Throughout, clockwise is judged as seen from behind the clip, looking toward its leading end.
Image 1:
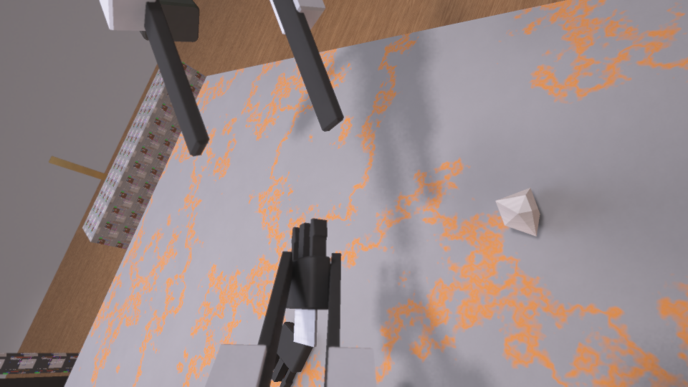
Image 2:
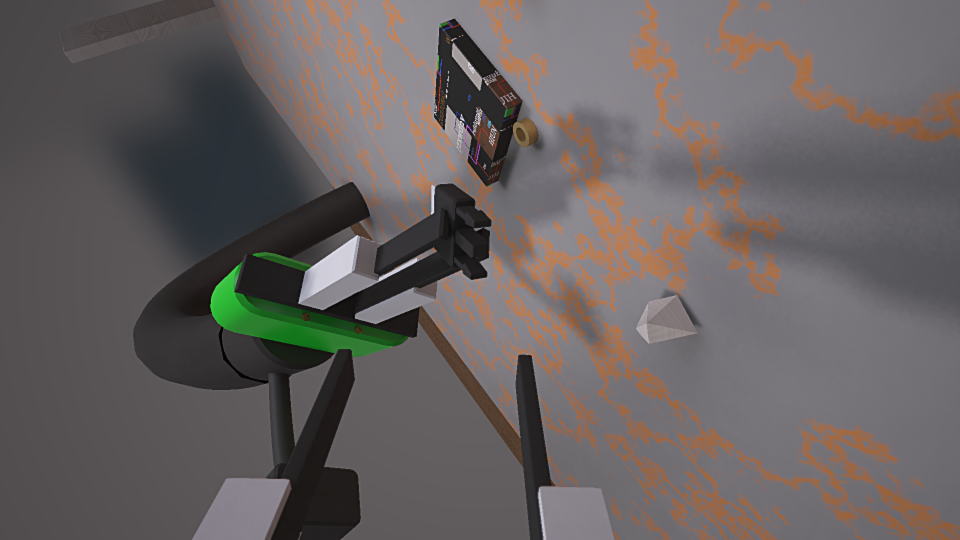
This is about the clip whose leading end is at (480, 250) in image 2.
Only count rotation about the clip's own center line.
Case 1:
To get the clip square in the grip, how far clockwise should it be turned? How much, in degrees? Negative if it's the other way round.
-29
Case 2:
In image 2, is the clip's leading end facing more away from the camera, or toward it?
toward
